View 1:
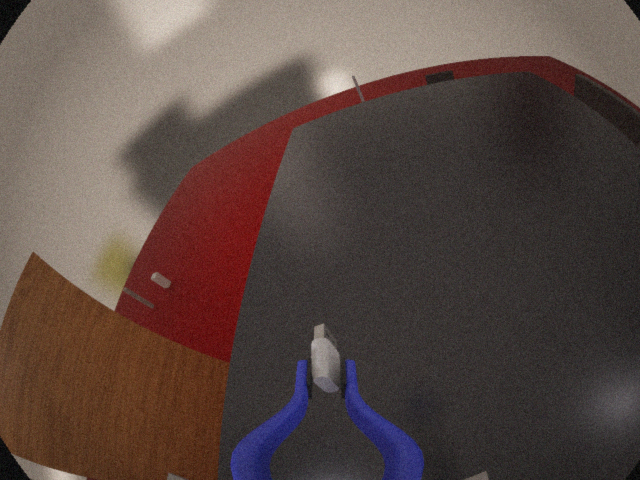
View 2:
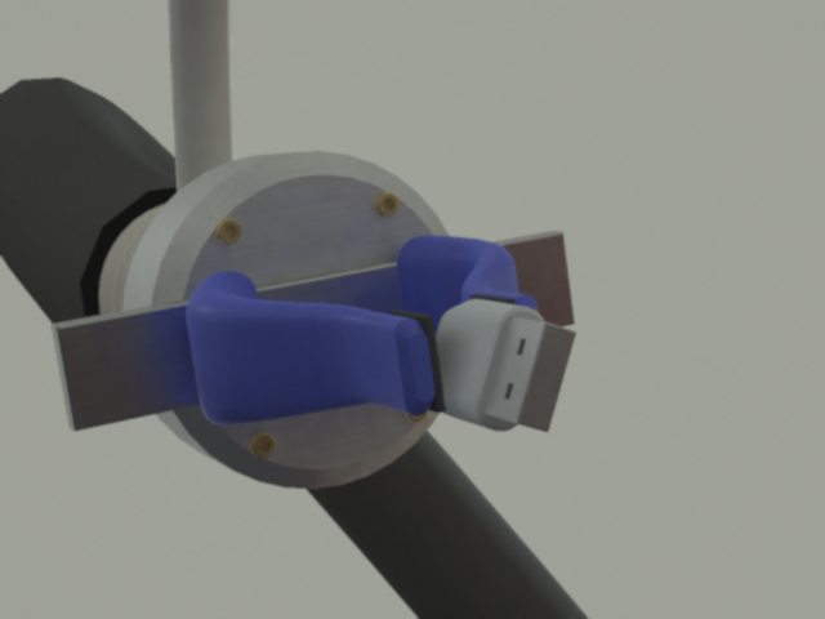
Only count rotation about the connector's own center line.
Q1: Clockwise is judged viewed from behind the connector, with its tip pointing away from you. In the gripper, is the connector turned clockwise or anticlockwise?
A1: Anticlockwise

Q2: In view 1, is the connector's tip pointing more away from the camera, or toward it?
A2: Away

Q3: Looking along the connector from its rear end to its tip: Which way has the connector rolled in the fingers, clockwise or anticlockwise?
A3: Anticlockwise

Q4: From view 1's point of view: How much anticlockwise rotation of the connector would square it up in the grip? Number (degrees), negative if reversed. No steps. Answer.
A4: -26

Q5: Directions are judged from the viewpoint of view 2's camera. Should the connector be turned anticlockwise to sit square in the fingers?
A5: Yes
